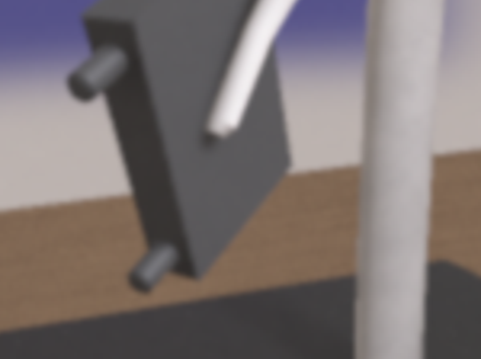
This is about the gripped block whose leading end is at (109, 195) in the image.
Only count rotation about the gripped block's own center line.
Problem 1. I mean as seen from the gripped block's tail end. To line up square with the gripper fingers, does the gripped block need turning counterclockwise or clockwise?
Counterclockwise
